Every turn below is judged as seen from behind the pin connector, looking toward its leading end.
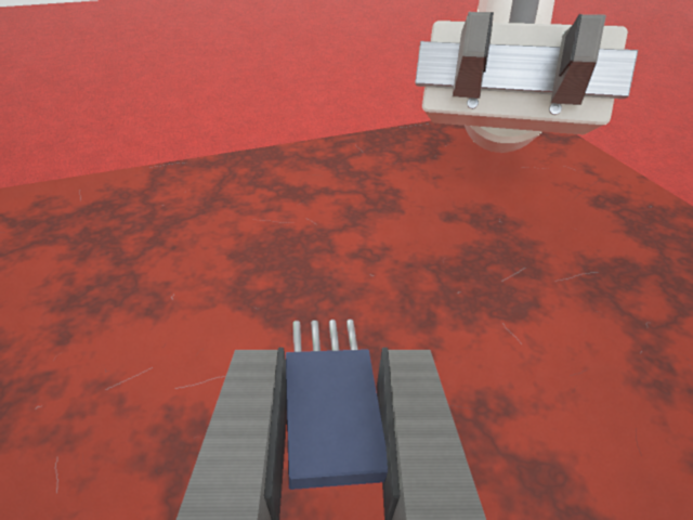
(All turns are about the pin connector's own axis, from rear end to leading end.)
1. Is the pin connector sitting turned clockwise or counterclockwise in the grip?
clockwise
